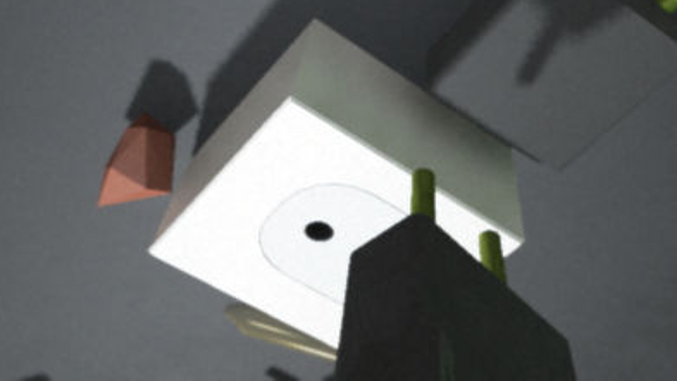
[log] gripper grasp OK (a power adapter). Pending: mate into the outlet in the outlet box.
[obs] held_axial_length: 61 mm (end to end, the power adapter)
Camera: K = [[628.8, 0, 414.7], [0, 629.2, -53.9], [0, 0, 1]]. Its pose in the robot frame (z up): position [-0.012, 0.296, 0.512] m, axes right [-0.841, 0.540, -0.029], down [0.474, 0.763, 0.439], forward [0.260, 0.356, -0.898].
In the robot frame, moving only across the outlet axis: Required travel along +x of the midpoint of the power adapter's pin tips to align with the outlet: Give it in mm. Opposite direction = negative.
30.2
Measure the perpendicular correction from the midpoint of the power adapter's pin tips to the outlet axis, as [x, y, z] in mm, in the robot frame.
[30.2, 8.9, 0.0]
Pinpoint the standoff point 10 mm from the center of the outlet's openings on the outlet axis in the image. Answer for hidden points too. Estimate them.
(349, 296)
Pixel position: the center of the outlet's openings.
(355, 252)
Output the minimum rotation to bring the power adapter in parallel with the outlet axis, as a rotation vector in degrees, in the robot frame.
[-2, 2, 0]
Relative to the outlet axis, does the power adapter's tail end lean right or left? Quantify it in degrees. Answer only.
1 deg right
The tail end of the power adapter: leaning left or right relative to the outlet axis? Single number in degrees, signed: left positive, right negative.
-1
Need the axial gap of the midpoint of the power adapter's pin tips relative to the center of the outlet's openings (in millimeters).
8.5
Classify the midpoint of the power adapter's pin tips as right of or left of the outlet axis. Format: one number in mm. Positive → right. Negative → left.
19.4
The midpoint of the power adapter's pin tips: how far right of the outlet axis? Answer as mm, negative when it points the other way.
19.4
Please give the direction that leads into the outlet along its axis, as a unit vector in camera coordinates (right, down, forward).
[0.03, -0.44, 0.90]
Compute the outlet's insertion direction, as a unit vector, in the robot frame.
[0.00, 0.00, -1.00]
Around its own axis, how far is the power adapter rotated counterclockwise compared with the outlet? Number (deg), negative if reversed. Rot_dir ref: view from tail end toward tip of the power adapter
-10
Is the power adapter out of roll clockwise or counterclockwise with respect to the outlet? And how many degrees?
10 deg clockwise
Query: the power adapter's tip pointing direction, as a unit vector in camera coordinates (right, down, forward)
[0.01, -0.39, 0.92]
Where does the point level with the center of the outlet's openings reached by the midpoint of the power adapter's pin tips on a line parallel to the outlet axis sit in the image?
(455, 171)
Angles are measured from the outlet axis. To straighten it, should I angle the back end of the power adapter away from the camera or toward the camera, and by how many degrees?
Away from the camera, 3 degrees
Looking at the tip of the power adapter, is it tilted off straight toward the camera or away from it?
Away
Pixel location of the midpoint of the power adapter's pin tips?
(456, 206)
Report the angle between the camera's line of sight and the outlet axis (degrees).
52
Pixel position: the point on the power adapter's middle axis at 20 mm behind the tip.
(463, 306)
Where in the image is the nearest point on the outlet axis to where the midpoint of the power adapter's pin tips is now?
(350, 289)
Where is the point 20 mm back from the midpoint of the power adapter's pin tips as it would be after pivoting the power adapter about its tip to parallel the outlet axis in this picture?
(460, 311)
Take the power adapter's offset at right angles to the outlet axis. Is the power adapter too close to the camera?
Yes.
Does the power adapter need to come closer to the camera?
No.
